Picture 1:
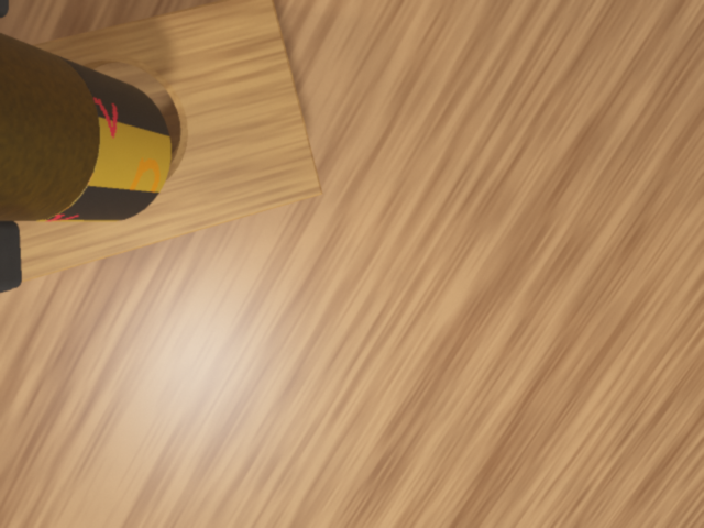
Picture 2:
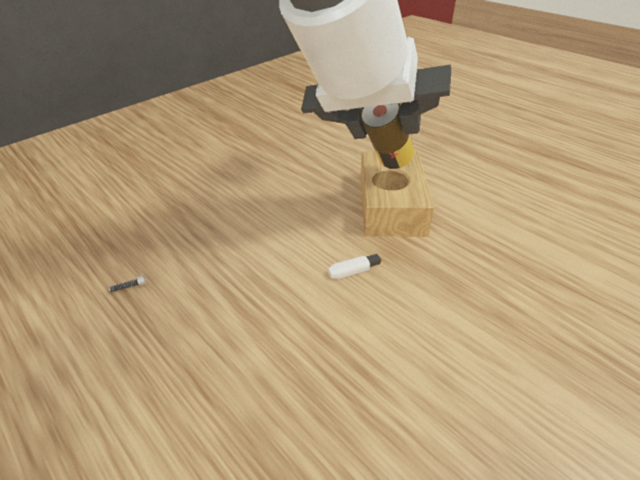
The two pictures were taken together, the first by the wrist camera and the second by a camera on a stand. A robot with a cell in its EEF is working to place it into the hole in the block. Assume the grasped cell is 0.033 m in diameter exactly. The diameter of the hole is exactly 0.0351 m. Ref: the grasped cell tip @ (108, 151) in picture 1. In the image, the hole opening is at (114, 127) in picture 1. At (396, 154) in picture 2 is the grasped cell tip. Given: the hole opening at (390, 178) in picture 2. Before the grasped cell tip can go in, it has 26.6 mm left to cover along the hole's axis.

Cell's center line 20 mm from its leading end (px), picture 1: (46, 139)
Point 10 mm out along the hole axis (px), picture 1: (109, 131)
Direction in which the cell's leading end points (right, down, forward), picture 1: [0.23, -0.07, 0.97]
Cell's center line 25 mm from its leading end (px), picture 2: (390, 137)
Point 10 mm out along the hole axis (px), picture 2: (391, 169)
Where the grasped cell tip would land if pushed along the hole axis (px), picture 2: (393, 178)
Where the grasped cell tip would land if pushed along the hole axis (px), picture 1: (122, 139)

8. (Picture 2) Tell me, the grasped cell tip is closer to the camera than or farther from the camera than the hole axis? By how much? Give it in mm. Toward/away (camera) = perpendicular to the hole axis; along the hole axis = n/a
1.4 mm farther

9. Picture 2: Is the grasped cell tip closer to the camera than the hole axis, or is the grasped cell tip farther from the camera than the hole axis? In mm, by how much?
1.4 mm farther

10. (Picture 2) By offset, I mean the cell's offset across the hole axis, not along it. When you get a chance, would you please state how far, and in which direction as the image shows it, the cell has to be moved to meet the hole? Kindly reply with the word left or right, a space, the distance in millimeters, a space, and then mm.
left 3.2 mm

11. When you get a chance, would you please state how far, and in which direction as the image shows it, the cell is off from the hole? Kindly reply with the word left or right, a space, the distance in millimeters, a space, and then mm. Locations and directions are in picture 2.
right 3.2 mm

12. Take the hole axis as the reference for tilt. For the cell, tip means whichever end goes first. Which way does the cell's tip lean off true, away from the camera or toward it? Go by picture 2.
Away
